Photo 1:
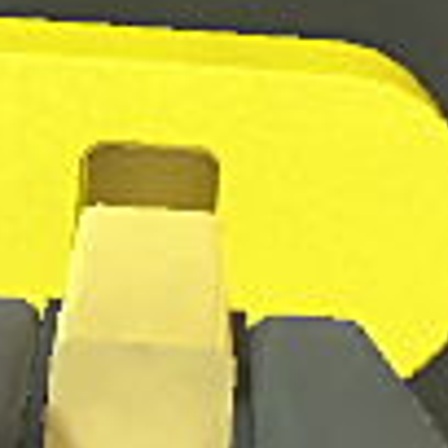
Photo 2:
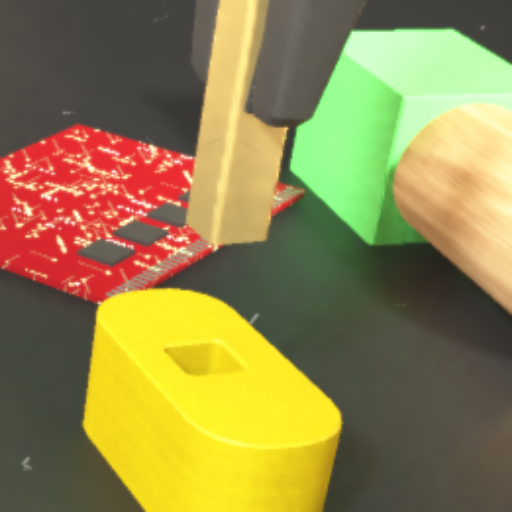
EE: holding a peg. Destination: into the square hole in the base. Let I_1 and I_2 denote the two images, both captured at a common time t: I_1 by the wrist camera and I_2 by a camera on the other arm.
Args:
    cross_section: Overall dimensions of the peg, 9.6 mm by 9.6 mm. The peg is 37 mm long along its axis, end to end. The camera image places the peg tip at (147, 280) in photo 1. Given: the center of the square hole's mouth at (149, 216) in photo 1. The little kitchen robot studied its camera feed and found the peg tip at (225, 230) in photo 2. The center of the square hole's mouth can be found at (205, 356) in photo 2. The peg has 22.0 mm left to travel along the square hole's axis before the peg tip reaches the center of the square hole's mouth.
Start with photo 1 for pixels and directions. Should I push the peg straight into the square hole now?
Yes. It's lined up and straight, so push it straight in.
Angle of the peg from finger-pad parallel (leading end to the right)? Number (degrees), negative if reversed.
0
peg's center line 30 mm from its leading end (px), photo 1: (139, 400)
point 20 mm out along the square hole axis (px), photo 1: (145, 274)
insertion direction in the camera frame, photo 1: [-0.05, -0.03, 1.00]
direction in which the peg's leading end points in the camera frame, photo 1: [-0.05, -0.03, 1.00]
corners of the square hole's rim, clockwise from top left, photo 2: (162, 345), (219, 339), (249, 368), (190, 375)
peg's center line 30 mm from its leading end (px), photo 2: (258, 36)
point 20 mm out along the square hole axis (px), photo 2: (224, 242)
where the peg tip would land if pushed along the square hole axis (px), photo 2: (204, 356)
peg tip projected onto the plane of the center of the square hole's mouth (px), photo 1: (152, 216)
